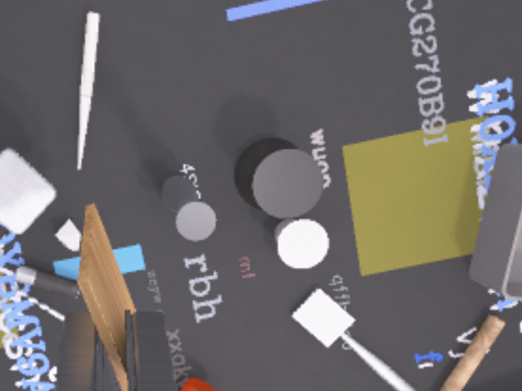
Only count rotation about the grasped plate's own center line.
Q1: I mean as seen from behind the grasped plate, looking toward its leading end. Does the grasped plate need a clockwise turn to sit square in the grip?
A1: yes
